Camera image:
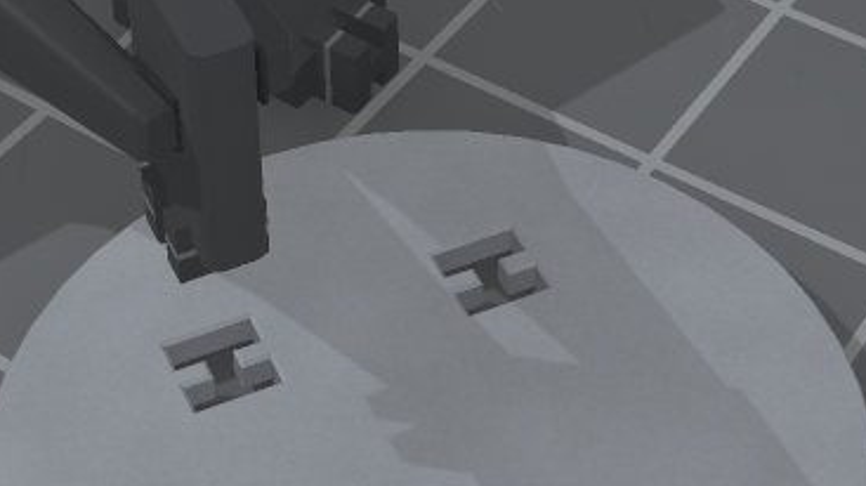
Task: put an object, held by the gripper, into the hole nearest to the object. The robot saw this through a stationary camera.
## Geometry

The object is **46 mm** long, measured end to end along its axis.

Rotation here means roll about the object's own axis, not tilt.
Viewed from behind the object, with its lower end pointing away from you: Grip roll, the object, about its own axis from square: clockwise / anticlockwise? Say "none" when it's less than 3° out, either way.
Clockwise
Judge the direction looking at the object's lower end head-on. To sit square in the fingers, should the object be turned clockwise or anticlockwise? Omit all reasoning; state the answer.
Clockwise
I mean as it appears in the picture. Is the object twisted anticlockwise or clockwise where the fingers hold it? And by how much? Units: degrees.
Clockwise, 14°
